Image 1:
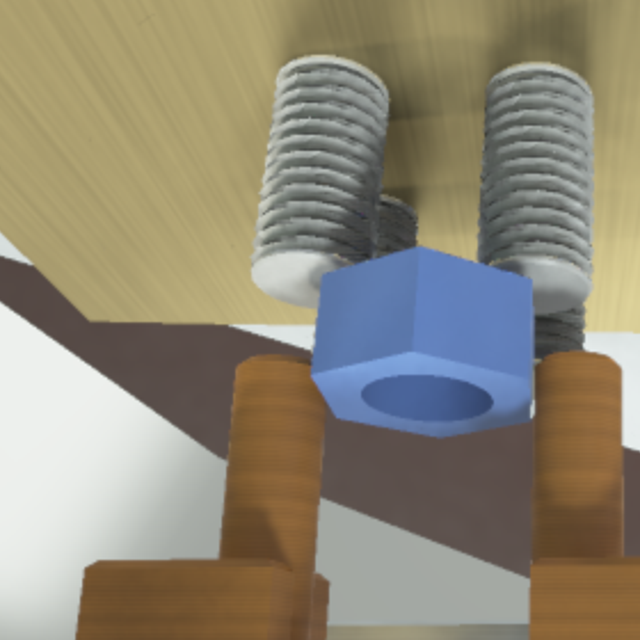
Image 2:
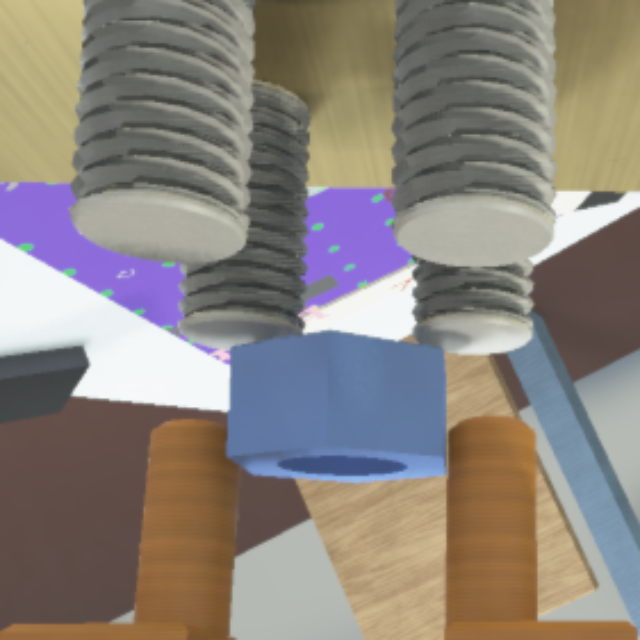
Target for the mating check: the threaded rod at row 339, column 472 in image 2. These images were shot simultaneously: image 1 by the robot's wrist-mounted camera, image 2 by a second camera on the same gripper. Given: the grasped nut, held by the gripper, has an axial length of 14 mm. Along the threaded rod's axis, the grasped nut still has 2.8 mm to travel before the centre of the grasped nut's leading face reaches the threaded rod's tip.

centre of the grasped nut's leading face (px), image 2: x=345, y=362
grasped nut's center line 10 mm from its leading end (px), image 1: x=429, y=373
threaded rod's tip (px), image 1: x=311, y=284
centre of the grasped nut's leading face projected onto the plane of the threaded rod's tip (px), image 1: x=435, y=282
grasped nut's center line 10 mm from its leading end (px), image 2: x=343, y=438
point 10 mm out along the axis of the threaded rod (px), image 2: x=472, y=415
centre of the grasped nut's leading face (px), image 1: x=434, y=302
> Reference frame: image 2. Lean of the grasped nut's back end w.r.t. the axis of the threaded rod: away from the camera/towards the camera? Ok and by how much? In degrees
0.0°
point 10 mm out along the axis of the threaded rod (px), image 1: x=303, y=354
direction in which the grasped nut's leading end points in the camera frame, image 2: [-0.01, -0.99, 0.14]
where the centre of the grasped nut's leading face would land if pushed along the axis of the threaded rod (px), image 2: x=345, y=341
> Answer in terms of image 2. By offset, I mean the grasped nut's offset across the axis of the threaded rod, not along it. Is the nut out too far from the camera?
Yes
